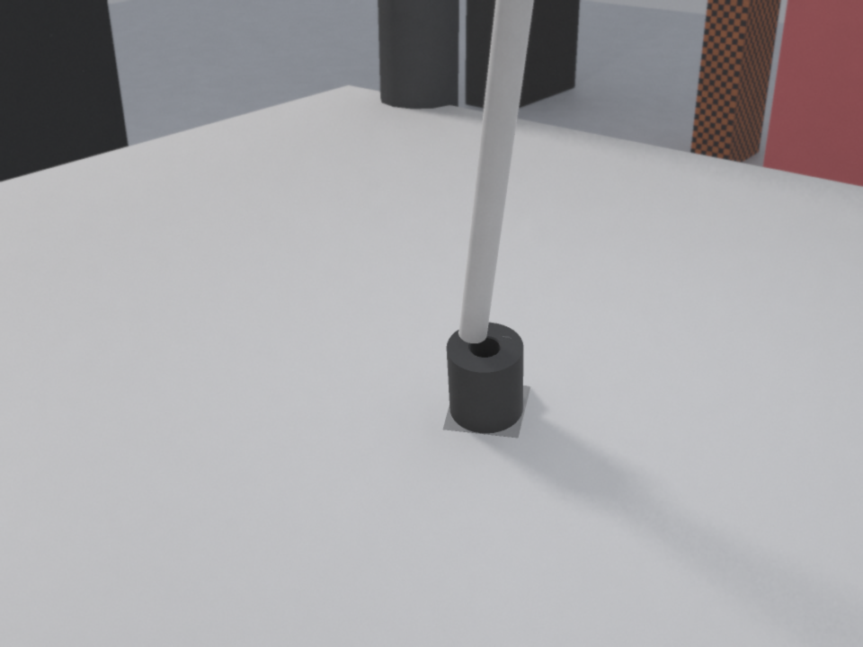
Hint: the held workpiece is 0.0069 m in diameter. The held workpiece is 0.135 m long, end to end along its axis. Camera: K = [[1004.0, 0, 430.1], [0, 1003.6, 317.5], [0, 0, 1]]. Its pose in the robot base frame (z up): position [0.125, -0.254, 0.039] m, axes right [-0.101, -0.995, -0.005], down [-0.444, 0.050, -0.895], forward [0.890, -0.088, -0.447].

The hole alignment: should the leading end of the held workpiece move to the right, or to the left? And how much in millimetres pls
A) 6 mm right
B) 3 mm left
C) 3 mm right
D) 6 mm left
C
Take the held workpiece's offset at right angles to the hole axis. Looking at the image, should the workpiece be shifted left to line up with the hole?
No
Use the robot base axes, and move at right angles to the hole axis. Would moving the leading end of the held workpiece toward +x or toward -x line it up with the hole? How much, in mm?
-x, 3 mm
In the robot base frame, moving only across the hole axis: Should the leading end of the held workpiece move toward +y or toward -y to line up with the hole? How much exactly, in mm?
-y, 3 mm
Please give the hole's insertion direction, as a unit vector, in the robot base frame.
[0.21, -0.07, -0.98]
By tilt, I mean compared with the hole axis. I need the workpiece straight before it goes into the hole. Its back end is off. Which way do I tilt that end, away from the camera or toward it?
Away from the camera.
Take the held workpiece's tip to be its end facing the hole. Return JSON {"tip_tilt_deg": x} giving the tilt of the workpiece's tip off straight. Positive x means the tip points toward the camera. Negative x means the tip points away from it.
{"tip_tilt_deg": -3}
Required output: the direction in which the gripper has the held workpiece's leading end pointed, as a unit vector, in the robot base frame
[0.28, 0.04, -0.96]
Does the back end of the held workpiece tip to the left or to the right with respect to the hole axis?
Right
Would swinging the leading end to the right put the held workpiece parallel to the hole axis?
Yes
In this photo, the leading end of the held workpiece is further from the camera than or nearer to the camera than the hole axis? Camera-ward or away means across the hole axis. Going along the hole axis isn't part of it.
Further
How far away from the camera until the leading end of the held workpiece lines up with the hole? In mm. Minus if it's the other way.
-2
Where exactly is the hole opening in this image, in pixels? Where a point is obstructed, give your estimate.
[484, 346]
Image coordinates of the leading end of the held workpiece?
[472, 333]
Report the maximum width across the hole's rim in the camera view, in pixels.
30 px
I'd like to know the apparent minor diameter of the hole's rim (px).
20 px
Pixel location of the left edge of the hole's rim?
[469, 347]
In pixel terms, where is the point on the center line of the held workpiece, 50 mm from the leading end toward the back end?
[494, 159]
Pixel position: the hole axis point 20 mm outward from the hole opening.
[483, 280]
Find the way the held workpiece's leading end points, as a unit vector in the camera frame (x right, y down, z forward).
[-0.06, 0.73, 0.68]
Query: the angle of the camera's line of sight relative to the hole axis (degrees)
49°
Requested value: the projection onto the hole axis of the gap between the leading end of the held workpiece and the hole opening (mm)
2 mm
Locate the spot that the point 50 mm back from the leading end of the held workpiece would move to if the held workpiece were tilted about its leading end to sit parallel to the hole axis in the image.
[466, 151]
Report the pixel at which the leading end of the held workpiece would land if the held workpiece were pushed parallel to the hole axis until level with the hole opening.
[472, 341]
